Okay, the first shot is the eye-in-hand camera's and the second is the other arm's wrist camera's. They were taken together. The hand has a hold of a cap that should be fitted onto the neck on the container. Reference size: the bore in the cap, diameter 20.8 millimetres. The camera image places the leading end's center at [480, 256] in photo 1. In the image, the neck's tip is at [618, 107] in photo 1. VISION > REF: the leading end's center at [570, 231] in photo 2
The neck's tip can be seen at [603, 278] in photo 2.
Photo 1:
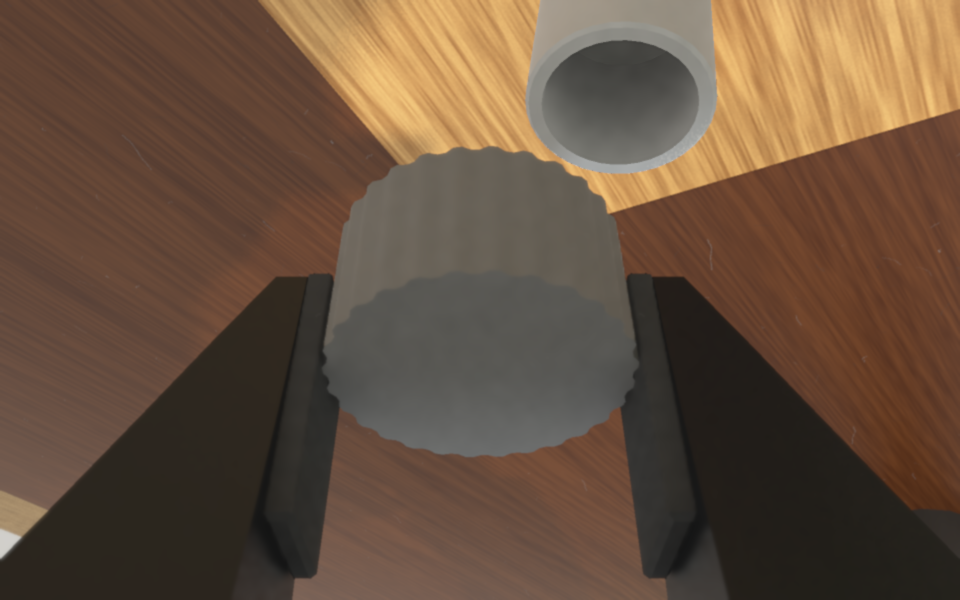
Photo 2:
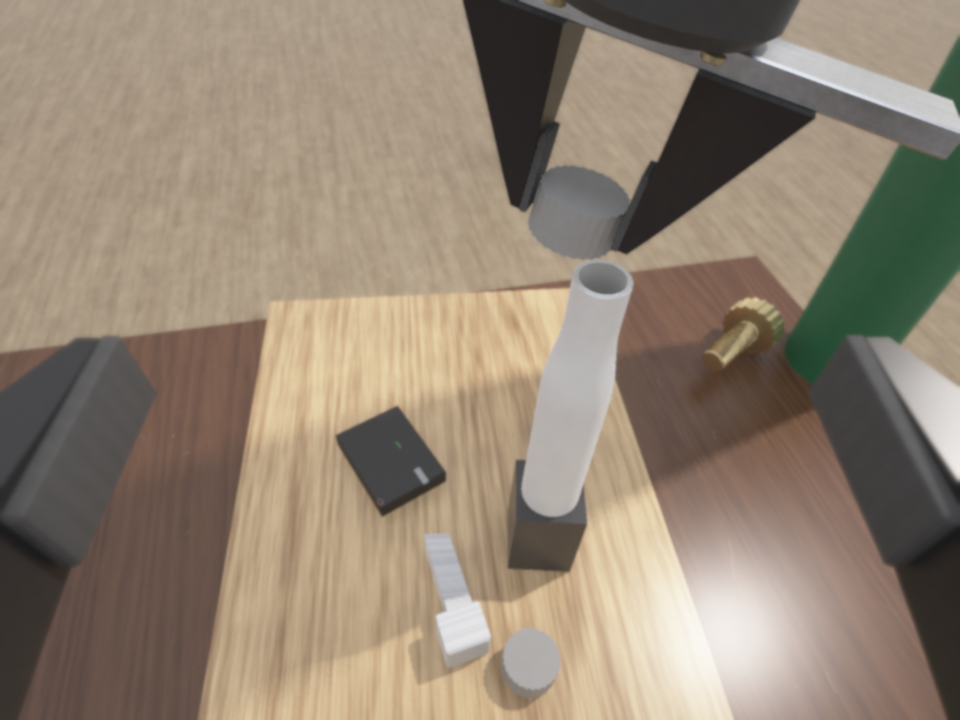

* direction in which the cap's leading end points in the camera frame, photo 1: [0.00, -0.75, 0.66]
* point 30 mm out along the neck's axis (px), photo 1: [607, 353]

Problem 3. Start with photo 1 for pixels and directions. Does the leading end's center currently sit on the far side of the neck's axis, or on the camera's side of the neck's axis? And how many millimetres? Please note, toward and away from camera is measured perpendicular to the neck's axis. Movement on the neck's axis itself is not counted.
far side, 5 mm
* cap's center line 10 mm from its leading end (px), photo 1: [480, 339]

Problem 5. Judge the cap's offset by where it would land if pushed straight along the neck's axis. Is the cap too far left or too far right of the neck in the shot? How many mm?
Left, 12 mm

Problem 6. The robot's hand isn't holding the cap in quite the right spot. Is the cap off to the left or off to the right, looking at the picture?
It's off to the left.

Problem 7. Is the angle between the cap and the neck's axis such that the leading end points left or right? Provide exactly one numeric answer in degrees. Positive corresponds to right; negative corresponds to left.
-8

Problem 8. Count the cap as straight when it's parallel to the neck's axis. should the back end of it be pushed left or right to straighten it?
left
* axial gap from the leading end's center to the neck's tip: 17 mm
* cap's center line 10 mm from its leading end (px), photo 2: [581, 203]
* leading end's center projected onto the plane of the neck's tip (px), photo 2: [562, 276]
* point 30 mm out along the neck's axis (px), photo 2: [623, 195]
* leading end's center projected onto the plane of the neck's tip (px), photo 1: [501, 136]
